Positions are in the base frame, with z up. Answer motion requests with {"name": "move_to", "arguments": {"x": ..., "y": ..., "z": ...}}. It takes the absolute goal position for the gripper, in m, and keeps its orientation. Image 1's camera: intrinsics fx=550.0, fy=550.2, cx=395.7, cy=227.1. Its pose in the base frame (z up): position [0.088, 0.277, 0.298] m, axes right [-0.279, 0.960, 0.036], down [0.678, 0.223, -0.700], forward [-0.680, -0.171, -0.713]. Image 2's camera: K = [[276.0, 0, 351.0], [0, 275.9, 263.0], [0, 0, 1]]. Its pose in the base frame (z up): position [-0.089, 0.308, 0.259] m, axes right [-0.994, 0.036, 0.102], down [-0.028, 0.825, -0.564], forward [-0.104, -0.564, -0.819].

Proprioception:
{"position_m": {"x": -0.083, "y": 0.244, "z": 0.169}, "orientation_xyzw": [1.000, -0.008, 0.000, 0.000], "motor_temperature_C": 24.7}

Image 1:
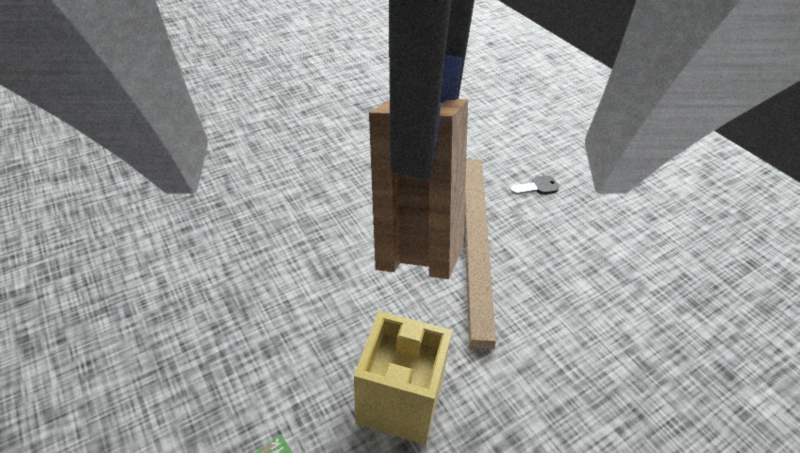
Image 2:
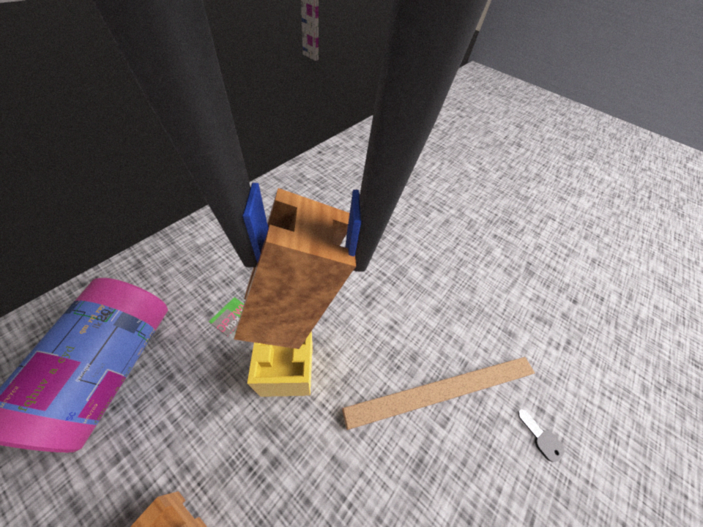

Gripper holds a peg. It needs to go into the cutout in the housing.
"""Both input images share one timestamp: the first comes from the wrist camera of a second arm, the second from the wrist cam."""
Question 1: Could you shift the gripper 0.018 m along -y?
{"name": "move_to", "arguments": {"x": -0.083, "y": 0.226, "z": 0.169}}
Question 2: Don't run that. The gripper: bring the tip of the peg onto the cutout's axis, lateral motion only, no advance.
{"name": "move_to", "arguments": {"x": -0.080, "y": 0.241, "z": 0.169}}
